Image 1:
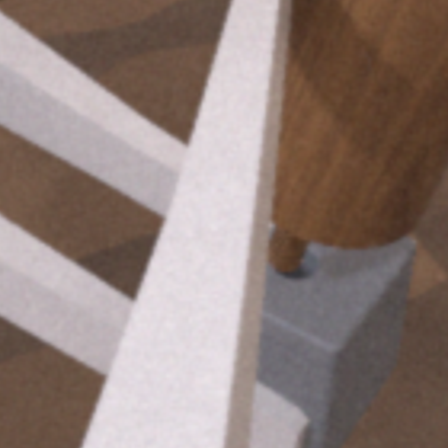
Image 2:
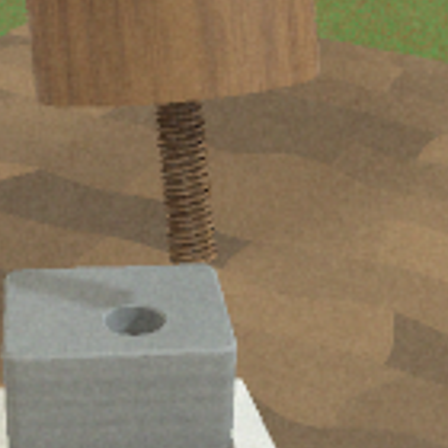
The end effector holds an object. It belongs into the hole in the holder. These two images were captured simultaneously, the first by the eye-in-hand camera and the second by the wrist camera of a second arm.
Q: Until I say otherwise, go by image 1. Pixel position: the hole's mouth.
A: (296, 261)
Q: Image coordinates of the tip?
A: (282, 257)
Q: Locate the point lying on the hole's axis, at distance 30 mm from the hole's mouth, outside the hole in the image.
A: (314, 113)
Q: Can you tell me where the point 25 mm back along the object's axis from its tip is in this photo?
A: (336, 140)
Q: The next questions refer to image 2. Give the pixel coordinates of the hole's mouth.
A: (134, 319)
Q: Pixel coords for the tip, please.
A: (192, 258)
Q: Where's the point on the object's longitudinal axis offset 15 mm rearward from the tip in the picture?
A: (181, 134)
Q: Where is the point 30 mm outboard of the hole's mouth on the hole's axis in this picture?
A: (134, 81)
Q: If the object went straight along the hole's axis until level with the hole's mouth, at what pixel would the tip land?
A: (191, 312)
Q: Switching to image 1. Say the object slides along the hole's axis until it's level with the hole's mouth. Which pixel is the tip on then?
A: (278, 293)
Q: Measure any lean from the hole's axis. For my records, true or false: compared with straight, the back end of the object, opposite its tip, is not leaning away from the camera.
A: True
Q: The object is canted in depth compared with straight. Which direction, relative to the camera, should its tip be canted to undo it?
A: Toward the camera
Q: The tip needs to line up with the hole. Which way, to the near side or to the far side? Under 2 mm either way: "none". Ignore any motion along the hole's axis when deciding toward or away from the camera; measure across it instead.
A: far side
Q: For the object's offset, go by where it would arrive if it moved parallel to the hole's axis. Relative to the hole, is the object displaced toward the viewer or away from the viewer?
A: Toward the viewer
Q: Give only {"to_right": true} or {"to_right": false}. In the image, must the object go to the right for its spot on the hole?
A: {"to_right": true}
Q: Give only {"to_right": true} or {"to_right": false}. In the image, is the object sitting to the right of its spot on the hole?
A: {"to_right": false}
